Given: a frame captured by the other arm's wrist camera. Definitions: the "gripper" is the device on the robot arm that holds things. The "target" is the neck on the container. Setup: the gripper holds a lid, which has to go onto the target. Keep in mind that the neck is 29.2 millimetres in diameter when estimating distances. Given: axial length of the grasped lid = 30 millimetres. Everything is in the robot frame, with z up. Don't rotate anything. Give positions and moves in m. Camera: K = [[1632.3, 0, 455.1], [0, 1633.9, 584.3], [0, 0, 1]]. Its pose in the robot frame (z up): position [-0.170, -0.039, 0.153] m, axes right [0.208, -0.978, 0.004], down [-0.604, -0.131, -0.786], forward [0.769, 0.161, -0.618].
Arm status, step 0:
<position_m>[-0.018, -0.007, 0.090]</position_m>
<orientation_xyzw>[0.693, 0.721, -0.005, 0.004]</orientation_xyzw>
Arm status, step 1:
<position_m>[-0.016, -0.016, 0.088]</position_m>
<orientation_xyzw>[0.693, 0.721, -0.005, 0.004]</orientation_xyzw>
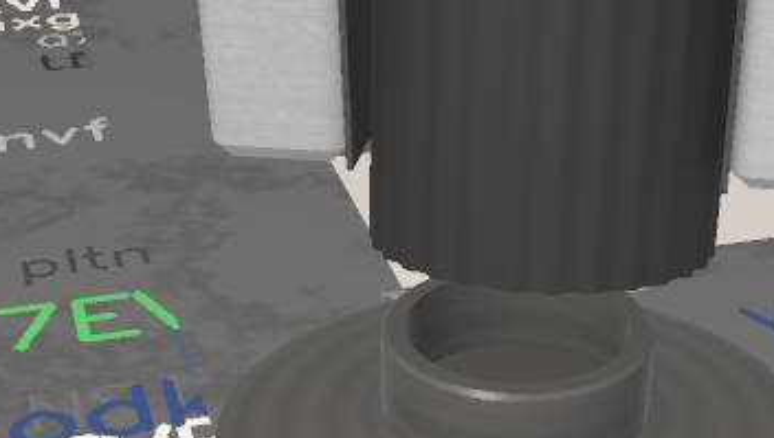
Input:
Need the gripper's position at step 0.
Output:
[-0.018, -0.007, 0.090]
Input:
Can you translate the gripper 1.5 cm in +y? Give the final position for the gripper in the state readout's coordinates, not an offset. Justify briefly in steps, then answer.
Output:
Now at [-0.016, -0.016, 0.088]
Move by [0.000, 0.015, 0.000]
x: -0.016 + 0.000 = -0.016
y: -0.016 + 0.015 = -0.001
z: 0.088 + 0.000 = 0.088
So: [-0.016, -0.001, 0.088]
